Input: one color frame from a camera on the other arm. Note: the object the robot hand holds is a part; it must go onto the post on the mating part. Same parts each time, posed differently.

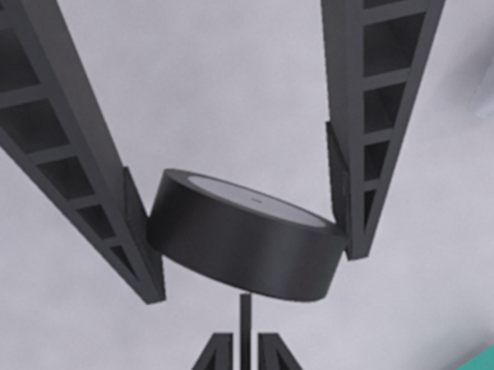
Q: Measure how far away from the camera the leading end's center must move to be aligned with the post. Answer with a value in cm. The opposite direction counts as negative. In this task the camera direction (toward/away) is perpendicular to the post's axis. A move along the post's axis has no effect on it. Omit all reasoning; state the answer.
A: -0.08
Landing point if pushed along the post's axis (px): (235, 293)

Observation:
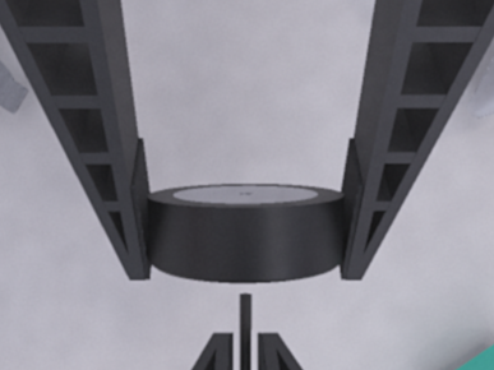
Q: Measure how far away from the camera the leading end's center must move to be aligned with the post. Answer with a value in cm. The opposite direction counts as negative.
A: -0.19
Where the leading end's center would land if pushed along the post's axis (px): (245, 292)

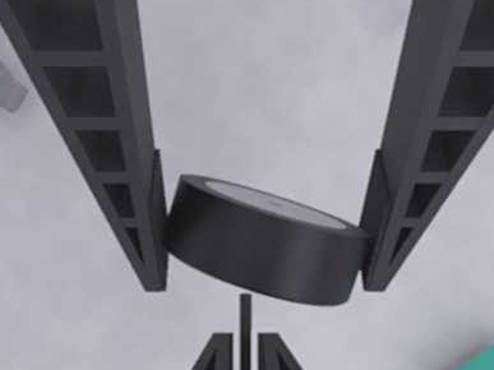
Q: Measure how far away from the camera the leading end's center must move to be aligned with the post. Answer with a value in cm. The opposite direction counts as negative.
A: 0.25
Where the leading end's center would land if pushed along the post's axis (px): (254, 297)

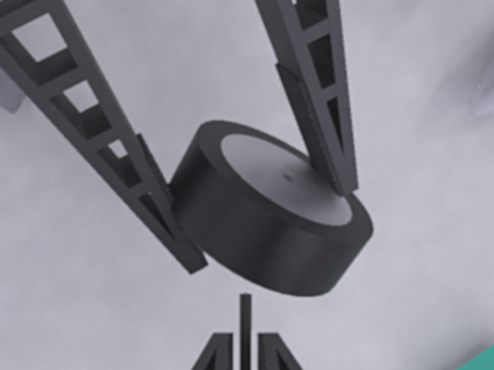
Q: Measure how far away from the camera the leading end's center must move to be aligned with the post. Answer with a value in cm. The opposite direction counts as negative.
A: -0.05
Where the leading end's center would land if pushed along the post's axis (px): (252, 294)

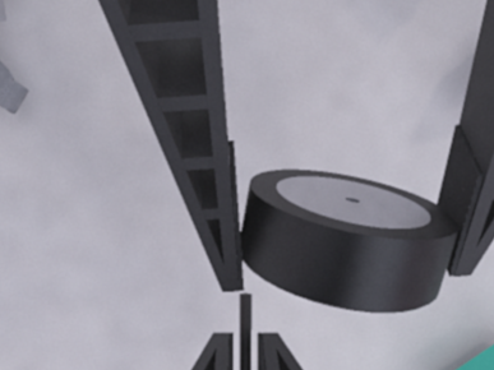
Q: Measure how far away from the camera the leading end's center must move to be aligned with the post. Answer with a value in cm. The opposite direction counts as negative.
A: 0.52
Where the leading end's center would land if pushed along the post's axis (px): (335, 301)

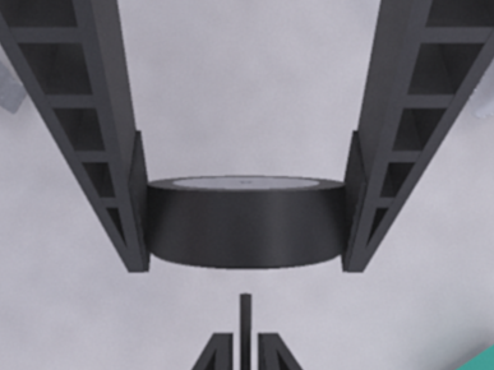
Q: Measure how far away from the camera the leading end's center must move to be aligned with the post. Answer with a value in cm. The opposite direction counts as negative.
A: 0.00
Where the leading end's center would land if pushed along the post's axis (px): (245, 294)

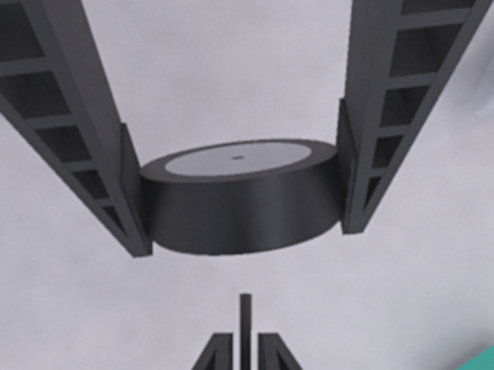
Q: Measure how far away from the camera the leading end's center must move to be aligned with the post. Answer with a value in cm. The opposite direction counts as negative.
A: -0.29
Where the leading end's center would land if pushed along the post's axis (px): (244, 291)

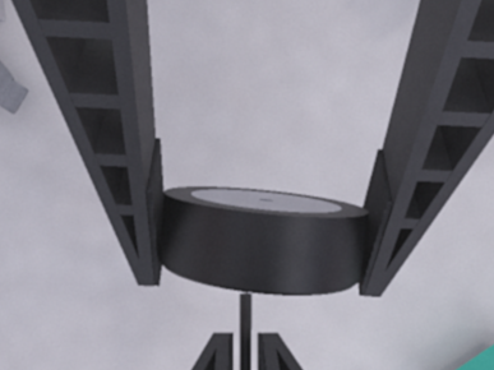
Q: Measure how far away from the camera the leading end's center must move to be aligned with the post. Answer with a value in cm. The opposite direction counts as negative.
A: 0.54
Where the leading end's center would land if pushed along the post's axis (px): (258, 300)
